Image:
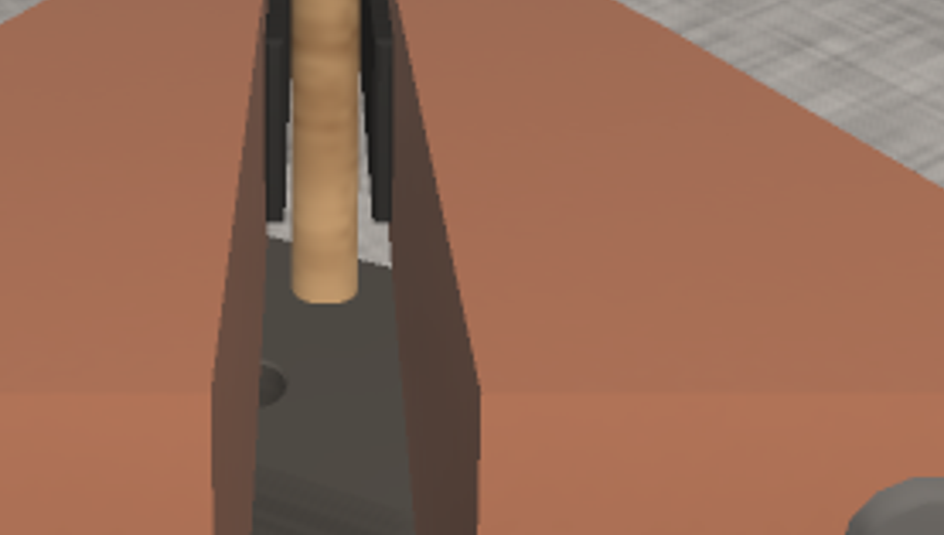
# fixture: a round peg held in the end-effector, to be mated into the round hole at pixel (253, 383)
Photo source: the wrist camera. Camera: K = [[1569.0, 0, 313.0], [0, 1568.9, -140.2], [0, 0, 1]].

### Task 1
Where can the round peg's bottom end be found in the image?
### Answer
(324, 287)
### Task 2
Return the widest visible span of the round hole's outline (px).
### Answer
65 px
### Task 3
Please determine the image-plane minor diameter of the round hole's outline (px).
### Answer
44 px
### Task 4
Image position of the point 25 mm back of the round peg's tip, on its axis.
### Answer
(325, 29)
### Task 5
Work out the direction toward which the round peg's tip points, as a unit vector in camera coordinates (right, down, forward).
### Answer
[0.00, 0.98, 0.22]
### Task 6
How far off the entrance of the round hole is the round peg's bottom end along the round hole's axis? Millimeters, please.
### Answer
15 mm
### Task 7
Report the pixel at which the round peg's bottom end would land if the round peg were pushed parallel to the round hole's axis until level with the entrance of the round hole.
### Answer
(327, 413)
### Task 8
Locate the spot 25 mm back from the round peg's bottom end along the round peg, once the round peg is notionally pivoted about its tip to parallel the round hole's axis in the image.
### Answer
(319, 48)
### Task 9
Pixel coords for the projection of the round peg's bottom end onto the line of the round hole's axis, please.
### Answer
(247, 259)
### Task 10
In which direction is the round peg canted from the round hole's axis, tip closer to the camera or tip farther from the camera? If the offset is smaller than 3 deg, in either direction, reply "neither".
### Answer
closer
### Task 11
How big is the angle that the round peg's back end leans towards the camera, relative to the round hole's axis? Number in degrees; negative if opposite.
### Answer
-9
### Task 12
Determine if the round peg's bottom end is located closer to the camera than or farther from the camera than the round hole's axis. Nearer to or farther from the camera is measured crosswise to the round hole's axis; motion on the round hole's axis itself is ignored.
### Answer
closer
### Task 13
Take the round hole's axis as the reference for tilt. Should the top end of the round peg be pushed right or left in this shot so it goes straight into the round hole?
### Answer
Left.
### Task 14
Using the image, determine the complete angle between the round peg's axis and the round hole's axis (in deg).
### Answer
10 deg
